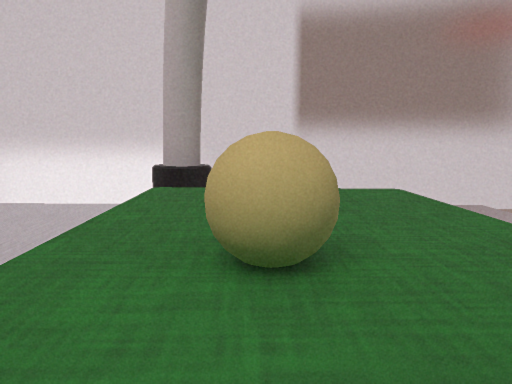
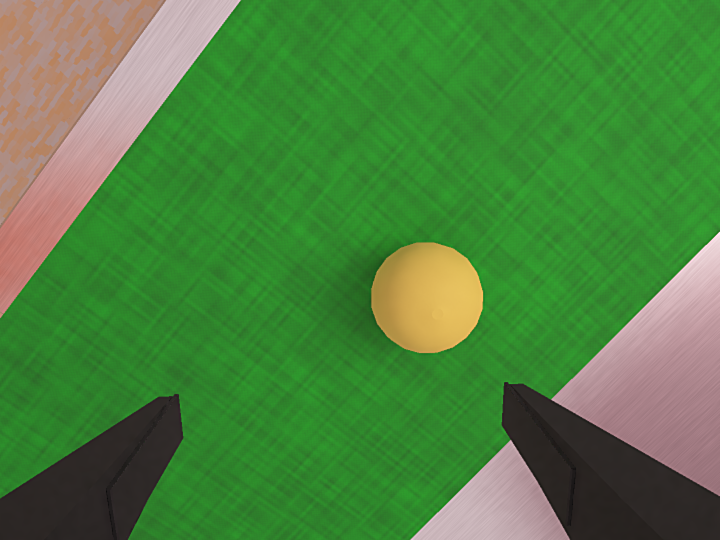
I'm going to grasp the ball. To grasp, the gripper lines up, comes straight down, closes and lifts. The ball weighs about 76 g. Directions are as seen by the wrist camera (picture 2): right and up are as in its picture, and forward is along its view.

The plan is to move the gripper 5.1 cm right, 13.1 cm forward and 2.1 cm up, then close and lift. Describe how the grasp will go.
It's held firmly, and lifts cleanly.

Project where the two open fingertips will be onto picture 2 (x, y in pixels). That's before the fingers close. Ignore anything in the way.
(366, 302) and (521, 298)

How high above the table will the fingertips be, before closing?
3.9 cm

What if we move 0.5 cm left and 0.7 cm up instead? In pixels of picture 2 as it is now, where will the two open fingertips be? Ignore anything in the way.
(161, 390) and (483, 379)

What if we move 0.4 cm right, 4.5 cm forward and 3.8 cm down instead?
(239, 482) and (475, 472)

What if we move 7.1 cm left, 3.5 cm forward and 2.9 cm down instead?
(14, 469) and (269, 458)

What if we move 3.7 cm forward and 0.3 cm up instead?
(222, 374) and (470, 365)
